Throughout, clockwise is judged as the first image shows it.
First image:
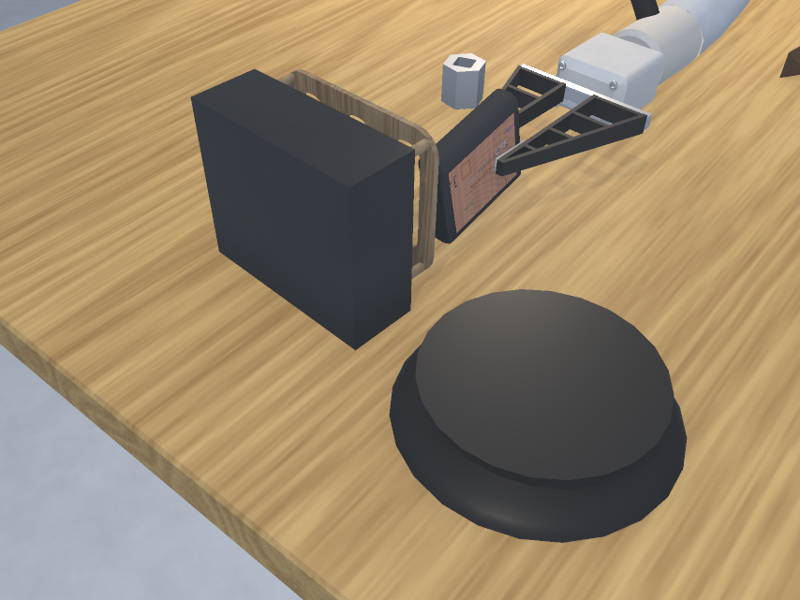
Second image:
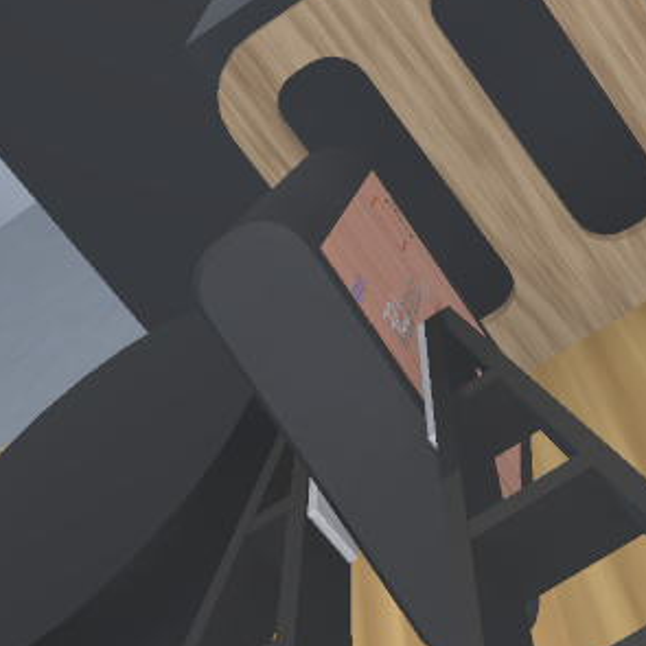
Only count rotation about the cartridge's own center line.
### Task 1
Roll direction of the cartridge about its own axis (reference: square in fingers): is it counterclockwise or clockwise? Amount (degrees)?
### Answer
0°
